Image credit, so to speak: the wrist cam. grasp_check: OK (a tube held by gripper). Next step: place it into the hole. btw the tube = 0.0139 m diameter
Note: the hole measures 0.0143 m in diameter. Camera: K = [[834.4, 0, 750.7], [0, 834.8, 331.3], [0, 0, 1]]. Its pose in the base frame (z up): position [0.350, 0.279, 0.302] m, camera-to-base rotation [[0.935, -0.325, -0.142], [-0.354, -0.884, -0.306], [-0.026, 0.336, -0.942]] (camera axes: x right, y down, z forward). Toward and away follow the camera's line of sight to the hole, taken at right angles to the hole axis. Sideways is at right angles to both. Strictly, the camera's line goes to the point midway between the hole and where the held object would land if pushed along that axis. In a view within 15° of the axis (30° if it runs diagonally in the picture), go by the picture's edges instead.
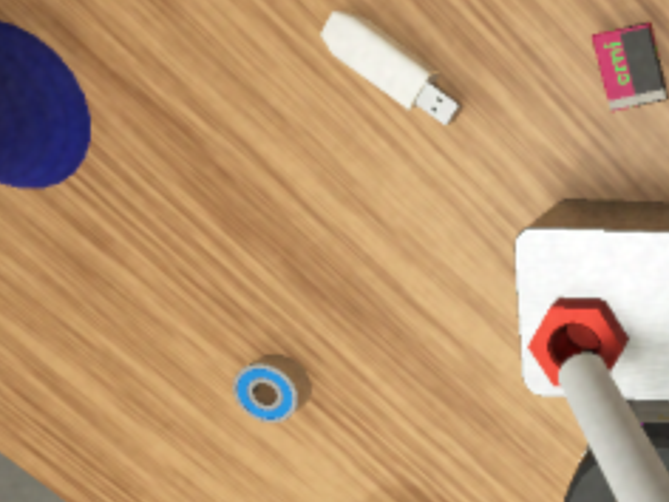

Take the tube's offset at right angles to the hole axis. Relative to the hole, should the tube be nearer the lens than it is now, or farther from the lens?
Nearer
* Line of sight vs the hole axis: 25 deg
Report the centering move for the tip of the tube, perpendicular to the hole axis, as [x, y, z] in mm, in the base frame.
[-1.9, 5.2, 0.0]
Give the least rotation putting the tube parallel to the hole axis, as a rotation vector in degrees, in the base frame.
[-25, -21, 0]
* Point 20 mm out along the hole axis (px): (558, 374)
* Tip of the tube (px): (581, 373)
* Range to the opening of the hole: 25.2 cm
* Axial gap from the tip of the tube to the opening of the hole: 8.7 mm
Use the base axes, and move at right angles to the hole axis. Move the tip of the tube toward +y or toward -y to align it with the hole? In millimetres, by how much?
5.2 mm +y
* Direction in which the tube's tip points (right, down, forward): [-0.45, -0.53, 0.72]
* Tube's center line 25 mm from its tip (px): (610, 426)
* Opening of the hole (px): (575, 348)
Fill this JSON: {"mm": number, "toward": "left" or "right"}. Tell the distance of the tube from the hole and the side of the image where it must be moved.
{"mm": 5.3, "toward": "left"}
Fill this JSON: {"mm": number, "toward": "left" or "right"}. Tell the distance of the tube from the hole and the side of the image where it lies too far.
{"mm": 5.3, "toward": "right"}
